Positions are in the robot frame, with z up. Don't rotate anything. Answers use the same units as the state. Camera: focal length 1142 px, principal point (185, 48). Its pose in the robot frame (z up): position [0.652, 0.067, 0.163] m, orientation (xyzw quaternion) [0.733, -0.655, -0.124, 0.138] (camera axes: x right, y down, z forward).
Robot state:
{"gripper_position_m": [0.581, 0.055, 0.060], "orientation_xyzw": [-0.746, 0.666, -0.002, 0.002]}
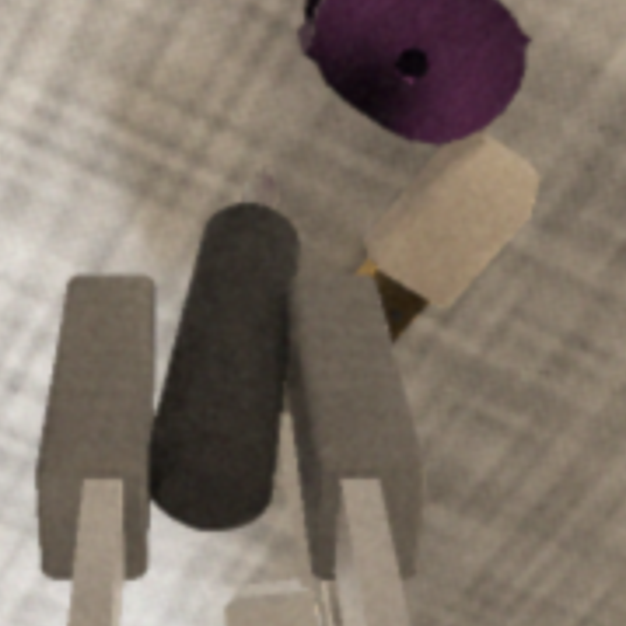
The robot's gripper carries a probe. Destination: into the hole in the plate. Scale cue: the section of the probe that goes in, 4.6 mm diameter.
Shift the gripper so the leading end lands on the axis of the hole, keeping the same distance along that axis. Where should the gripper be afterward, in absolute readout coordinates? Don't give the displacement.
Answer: [0.589, 0.032, 0.060]
